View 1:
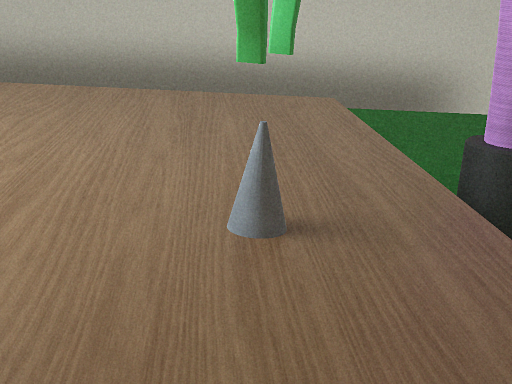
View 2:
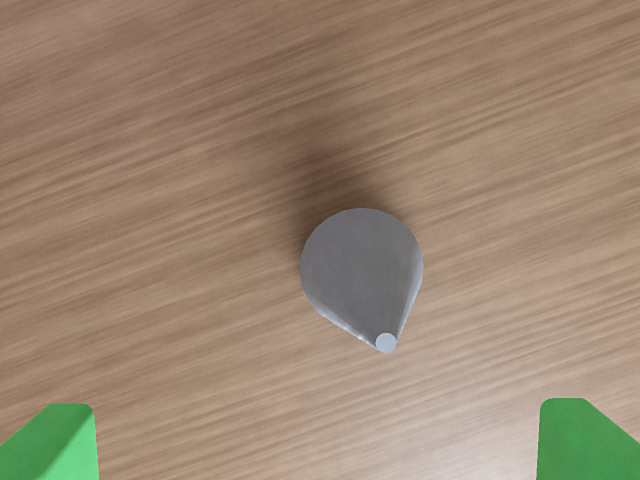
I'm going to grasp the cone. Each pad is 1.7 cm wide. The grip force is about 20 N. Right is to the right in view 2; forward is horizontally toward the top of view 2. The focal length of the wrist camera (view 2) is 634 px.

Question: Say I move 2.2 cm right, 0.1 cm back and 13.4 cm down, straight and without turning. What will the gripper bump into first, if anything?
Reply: The table
